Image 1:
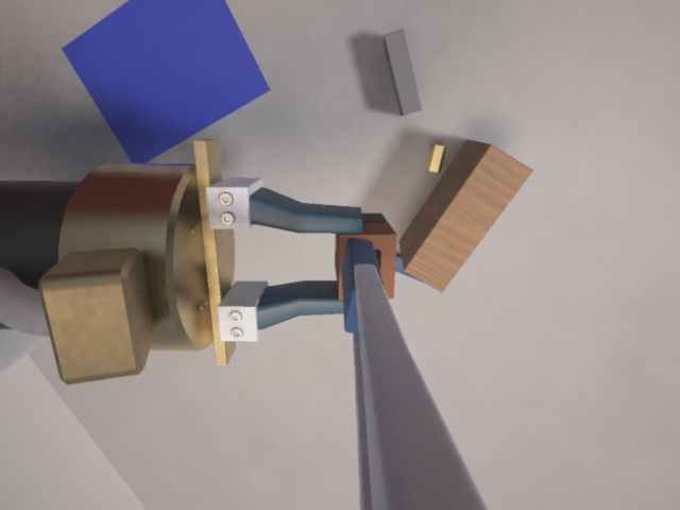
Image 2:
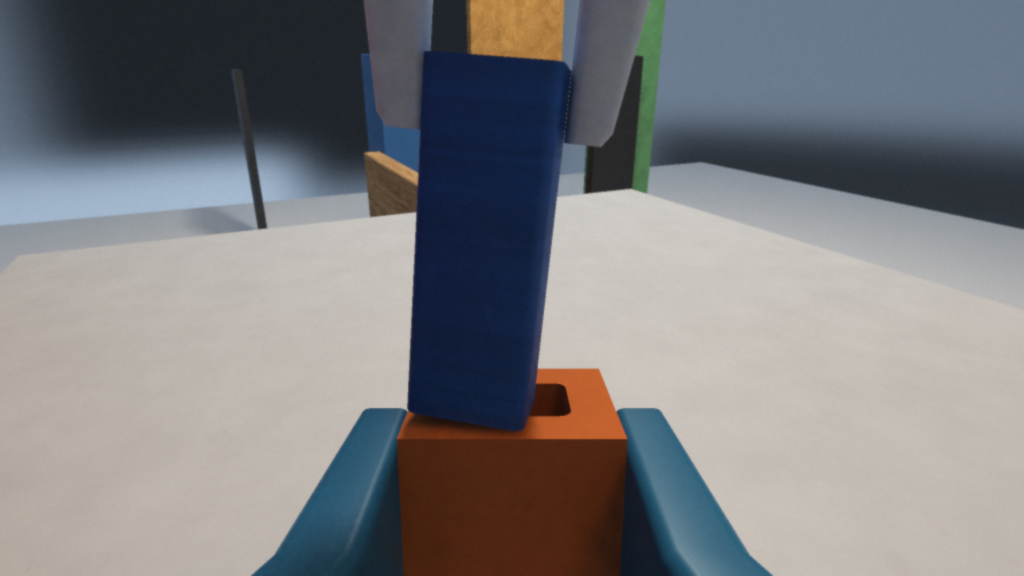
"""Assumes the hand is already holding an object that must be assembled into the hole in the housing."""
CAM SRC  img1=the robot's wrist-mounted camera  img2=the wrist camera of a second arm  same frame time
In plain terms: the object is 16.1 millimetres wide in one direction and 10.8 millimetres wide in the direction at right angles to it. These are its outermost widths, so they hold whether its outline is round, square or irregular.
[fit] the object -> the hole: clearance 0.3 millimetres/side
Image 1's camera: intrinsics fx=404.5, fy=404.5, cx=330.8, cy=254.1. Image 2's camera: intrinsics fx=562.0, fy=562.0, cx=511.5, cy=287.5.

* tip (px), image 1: (357, 257)
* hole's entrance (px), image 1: (367, 268)
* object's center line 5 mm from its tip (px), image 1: (357, 262)
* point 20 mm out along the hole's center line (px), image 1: (373, 285)
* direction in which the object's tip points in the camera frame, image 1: [0.00, -0.39, 0.92]
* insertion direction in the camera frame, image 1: [-0.03, -0.31, 0.95]
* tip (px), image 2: (472, 403)
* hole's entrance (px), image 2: (511, 398)
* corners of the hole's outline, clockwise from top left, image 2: (459, 383), (564, 383), (572, 416), (451, 416)
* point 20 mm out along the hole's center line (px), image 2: (511, 265)
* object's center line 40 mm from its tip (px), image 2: (497, 102)
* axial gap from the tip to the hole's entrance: 1.4 mm
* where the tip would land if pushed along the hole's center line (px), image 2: (473, 412)
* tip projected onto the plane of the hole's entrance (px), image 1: (356, 256)

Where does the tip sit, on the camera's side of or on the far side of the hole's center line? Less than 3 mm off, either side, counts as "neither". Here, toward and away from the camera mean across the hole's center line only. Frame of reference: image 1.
camera's side

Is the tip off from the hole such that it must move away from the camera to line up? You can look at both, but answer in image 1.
yes

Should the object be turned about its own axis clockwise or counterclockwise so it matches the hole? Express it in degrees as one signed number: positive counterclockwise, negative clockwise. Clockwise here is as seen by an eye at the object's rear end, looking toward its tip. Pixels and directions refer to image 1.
11

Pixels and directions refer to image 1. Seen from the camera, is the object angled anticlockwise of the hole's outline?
No

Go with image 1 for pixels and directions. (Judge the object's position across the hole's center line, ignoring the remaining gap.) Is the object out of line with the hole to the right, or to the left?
left

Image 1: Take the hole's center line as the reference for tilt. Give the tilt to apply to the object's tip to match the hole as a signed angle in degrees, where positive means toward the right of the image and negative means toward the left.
-4°

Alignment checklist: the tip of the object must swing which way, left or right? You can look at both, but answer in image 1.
left

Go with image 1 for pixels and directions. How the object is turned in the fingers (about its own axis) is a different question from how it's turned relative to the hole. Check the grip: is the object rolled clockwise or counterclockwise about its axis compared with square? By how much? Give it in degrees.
clockwise, 11 degrees

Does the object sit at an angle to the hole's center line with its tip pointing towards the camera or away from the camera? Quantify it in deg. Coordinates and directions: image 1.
towards, 4 degrees
